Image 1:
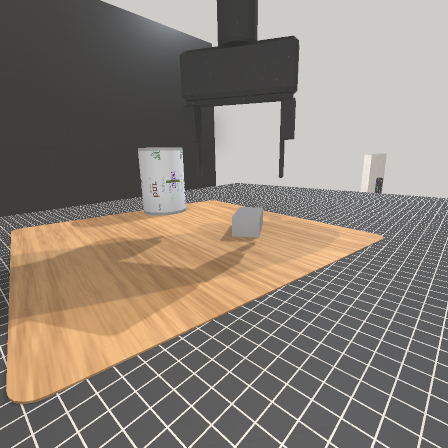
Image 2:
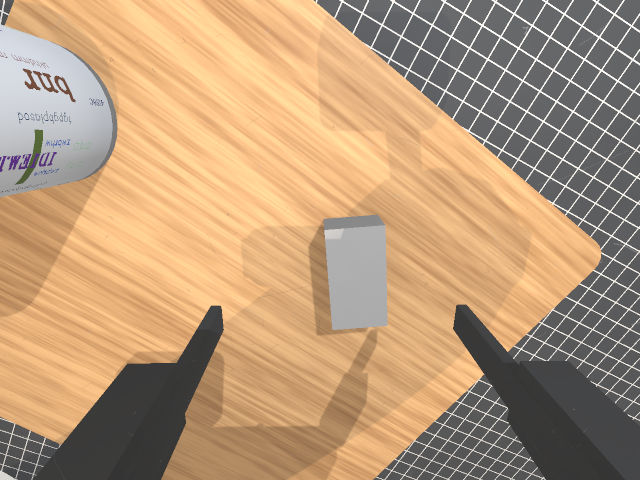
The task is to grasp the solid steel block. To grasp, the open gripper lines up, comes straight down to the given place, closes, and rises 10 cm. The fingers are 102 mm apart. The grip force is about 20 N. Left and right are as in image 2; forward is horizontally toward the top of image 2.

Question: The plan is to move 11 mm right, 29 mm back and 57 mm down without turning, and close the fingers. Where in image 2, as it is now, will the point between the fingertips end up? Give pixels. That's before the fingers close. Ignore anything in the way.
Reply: (349, 308)

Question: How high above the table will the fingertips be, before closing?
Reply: 11 mm

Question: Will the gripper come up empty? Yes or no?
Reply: No
